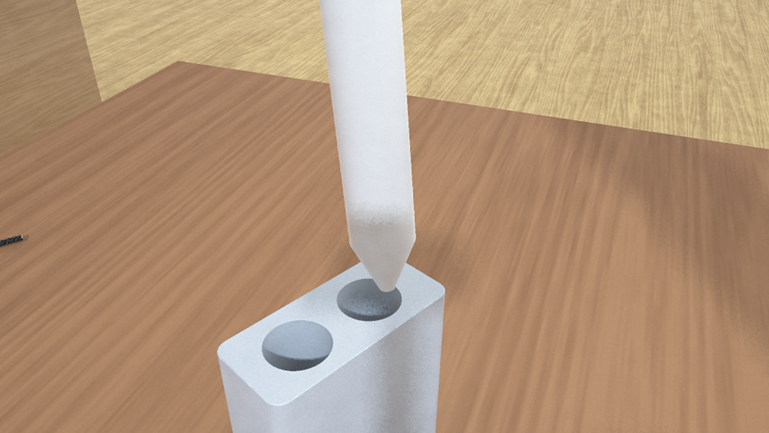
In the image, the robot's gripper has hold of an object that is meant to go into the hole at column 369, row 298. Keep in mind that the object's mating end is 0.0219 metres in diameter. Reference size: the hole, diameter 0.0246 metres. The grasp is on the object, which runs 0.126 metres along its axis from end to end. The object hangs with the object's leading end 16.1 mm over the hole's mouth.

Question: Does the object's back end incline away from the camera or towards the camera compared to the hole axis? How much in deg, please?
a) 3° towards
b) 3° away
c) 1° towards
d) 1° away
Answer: b
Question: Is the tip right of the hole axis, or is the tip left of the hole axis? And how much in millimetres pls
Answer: right, 6.4 mm
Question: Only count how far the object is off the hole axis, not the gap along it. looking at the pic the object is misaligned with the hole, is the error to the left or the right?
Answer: to the right
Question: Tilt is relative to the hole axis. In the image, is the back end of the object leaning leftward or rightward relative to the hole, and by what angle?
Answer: Leftward, 4°
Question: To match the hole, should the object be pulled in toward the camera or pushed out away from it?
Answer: Pushed out
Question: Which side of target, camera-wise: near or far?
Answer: Near.
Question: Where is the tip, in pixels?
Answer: (387, 287)
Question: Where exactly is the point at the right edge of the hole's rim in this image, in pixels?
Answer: (401, 298)
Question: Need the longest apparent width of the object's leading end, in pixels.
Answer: 16 px
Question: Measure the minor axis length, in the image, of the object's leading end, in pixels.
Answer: 9 px
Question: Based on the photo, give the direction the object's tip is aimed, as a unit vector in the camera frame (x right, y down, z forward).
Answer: [0.08, 0.86, 0.51]
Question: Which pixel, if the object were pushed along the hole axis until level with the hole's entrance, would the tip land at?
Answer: (387, 321)
